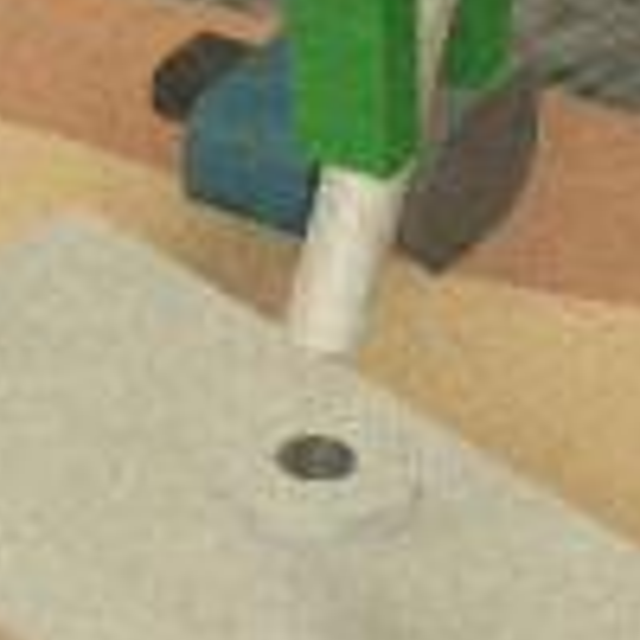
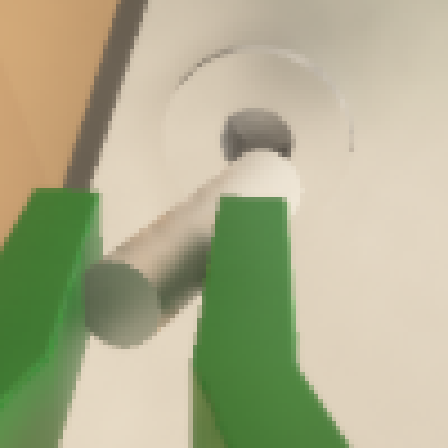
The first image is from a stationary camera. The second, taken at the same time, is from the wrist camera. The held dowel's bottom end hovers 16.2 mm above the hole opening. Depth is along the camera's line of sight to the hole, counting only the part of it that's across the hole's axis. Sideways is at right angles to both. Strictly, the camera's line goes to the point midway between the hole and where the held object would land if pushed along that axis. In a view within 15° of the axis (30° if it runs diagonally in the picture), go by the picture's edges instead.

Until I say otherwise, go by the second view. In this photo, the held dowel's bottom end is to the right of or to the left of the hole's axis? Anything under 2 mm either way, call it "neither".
right
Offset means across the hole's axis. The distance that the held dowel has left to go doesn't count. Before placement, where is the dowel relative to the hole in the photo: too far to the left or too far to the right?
It's too far to the right.
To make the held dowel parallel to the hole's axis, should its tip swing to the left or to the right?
left
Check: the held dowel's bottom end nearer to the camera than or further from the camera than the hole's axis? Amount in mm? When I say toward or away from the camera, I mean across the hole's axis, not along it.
2 mm nearer
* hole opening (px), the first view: x=316, y=458
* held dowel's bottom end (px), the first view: x=323, y=334
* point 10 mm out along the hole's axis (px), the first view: x=323, y=371
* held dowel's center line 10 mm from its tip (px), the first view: x=348, y=238
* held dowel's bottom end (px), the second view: x=264, y=187
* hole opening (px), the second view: x=256, y=142
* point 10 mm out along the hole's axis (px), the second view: x=243, y=175
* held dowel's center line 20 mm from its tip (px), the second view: x=190, y=246
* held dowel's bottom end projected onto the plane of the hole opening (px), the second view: x=284, y=131
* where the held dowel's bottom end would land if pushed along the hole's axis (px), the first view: x=313, y=477
